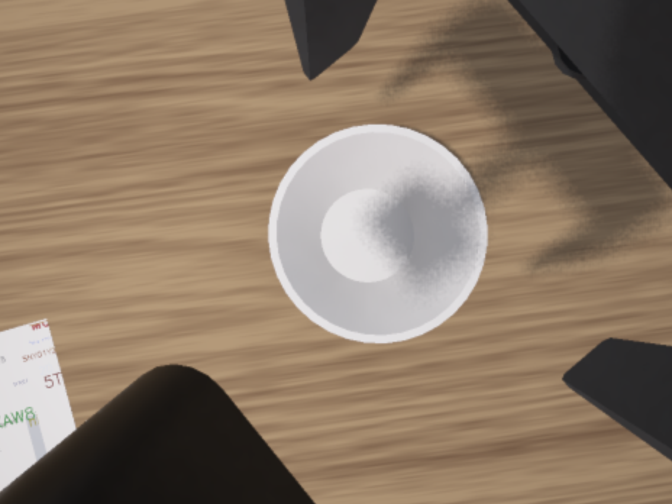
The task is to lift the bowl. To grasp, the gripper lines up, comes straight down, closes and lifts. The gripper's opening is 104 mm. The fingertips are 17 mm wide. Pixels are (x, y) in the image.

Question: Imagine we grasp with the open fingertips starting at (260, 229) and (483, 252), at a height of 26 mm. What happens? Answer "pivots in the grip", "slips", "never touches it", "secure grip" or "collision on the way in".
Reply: secure grip
